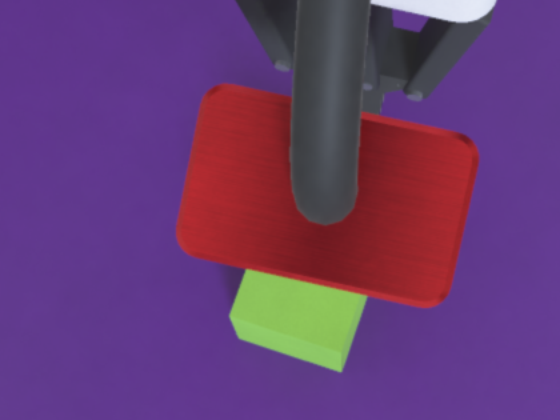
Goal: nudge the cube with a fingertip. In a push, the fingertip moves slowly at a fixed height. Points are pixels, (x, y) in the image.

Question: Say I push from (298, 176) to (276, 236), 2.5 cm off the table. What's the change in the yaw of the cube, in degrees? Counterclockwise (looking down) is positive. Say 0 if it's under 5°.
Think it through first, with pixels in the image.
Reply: In the image, it goes mostly down.
The center of mass is at (306, 293). Projected to the push's height, it's at (305, 288).
The push's line passes left of the center of mass.
Pushing down, left of the center of mass, turns it counterclockwise.
Answer: 14
